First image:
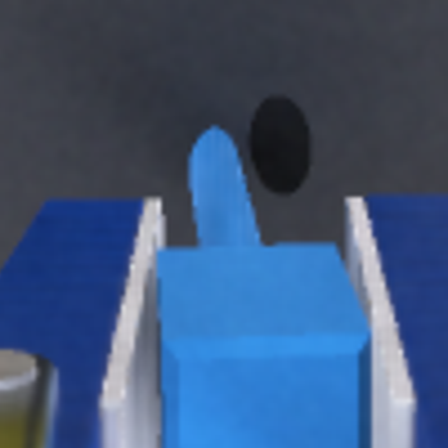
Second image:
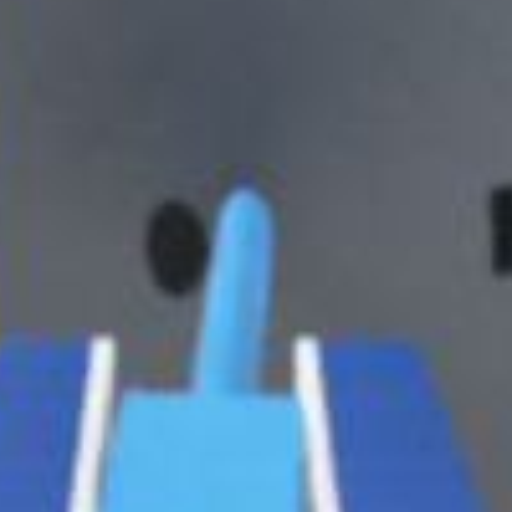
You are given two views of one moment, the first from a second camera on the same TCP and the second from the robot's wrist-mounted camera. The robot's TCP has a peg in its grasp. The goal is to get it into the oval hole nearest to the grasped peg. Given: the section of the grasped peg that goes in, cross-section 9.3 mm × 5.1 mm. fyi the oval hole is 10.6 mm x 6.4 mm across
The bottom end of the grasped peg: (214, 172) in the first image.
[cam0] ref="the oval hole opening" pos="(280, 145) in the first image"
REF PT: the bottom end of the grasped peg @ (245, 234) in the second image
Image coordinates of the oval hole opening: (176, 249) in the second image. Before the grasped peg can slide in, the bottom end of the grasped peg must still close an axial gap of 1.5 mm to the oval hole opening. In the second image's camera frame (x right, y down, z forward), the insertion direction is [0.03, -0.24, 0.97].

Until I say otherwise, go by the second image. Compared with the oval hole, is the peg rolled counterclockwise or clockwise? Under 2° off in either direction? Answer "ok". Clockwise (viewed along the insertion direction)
clockwise

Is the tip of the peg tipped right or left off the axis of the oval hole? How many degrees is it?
right, 2°

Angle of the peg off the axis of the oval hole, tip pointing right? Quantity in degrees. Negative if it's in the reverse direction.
2

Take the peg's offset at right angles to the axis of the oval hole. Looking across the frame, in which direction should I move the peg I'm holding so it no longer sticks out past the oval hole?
To the left.

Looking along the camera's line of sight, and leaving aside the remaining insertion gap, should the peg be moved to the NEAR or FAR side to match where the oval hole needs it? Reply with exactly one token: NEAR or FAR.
FAR
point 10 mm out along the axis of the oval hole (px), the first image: (285, 169)
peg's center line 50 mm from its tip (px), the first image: (248, 338)
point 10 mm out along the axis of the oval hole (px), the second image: (171, 288)
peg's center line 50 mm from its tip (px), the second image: (212, 486)
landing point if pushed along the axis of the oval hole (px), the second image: (245, 228)
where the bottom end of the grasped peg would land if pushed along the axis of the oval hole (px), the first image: (214, 168)
